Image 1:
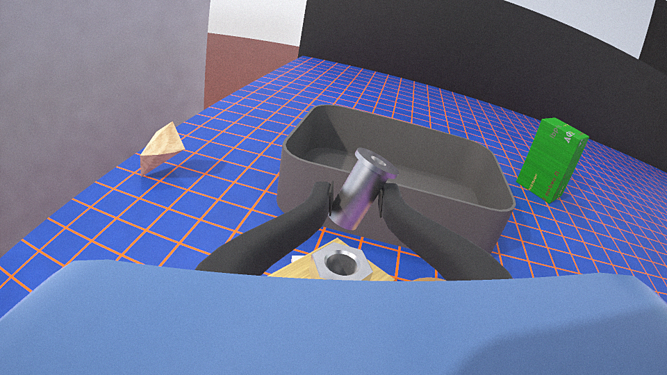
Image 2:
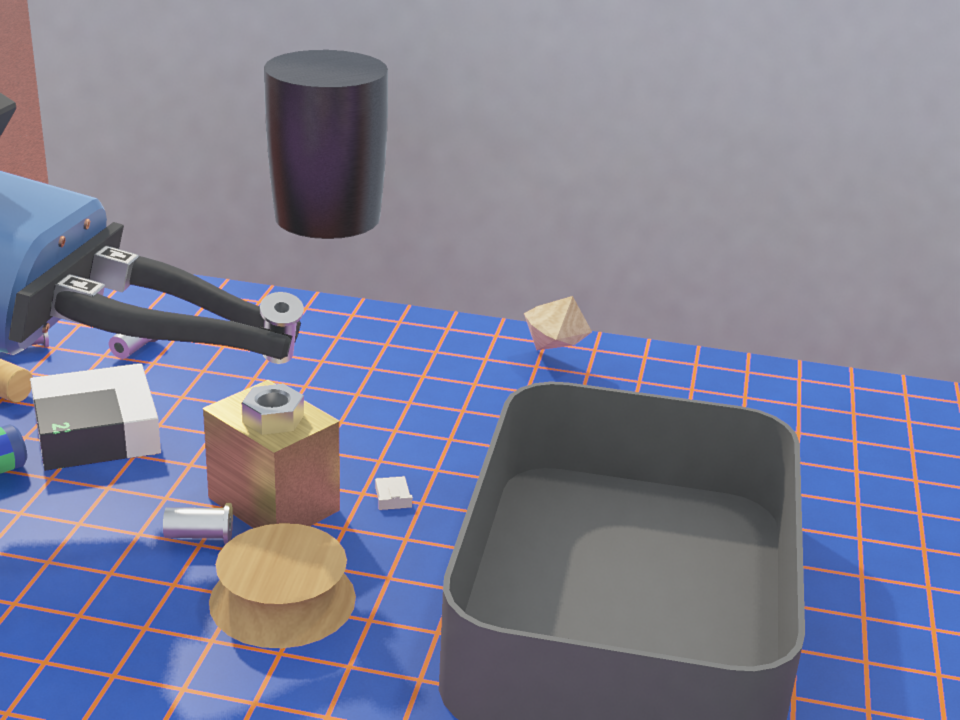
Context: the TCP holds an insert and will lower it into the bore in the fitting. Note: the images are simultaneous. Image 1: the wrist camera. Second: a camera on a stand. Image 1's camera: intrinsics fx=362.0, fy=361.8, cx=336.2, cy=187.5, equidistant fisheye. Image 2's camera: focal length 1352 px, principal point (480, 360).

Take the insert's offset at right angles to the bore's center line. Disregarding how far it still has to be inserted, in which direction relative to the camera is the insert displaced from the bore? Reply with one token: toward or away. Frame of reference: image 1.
away
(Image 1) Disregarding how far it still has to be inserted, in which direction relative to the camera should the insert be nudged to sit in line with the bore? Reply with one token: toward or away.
toward
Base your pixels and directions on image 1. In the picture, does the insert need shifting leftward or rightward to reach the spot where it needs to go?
It needs shifting rightward.
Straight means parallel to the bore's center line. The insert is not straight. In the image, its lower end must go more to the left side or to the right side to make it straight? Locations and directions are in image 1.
right
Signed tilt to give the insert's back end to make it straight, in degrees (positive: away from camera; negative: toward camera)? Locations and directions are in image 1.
-10°
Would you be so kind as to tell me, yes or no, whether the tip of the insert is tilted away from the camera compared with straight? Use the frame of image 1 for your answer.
No
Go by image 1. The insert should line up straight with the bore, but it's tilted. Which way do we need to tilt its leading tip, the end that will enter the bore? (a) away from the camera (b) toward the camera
a
